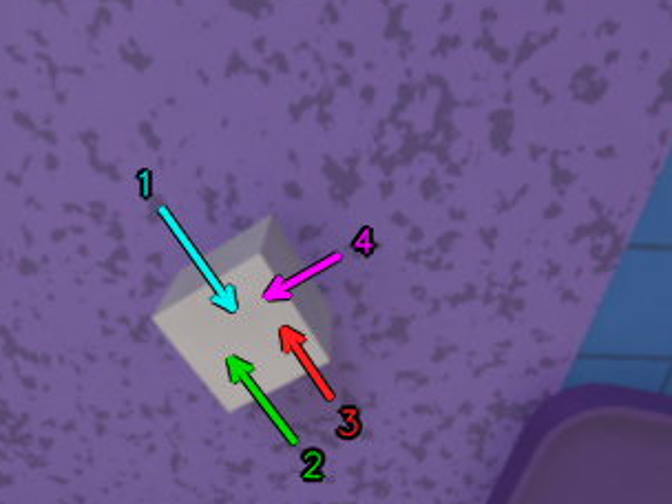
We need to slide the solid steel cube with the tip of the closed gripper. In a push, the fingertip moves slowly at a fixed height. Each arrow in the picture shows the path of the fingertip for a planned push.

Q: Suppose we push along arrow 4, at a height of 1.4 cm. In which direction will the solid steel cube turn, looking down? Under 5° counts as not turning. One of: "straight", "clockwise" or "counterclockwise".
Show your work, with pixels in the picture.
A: The push goes from (337, 256) to (268, 295).
In the picture, it goes mostly left.
The center of mass is at (250, 313). Projected to the push's height, it's at (253, 302).
The push's line passes through the center of mass.
Pushing left, through the center of mass, slides it with almost no turn.
Answer: straight
